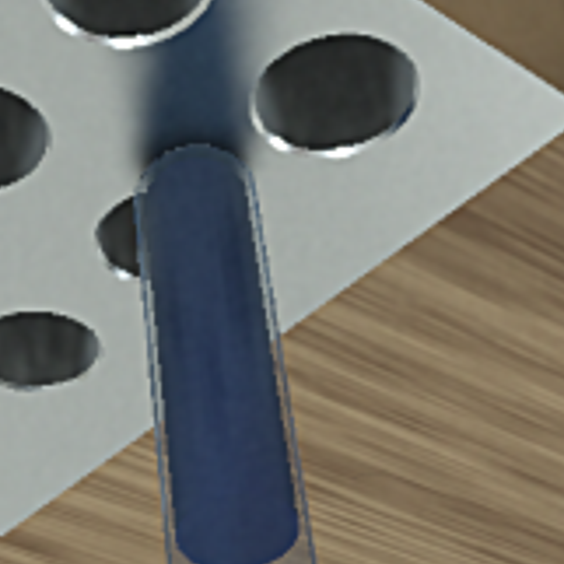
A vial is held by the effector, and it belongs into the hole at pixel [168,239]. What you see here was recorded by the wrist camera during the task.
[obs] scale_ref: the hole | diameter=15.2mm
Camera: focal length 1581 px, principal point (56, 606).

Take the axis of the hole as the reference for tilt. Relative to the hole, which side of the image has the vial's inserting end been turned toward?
Left
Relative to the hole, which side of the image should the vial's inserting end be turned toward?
Right
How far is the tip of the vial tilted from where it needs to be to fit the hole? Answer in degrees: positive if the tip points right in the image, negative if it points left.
-3°
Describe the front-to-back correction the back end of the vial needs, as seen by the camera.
Leaning away from the camera
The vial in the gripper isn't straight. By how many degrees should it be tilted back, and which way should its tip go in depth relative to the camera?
10°, tip toward the camera
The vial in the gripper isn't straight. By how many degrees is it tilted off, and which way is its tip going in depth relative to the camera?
10°, tip away from the camera
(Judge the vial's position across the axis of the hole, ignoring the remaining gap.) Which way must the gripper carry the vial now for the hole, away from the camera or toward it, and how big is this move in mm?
Away from the camera, 8.7 mm.
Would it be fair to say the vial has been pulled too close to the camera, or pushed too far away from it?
pulled
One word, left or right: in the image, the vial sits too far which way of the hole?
right
